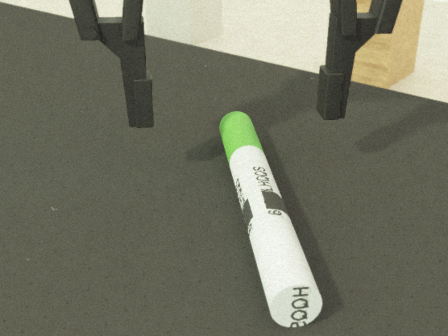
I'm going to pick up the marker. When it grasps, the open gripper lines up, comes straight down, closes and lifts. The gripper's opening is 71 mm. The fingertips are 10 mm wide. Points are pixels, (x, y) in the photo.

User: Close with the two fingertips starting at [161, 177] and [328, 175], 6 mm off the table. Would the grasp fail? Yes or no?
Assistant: No
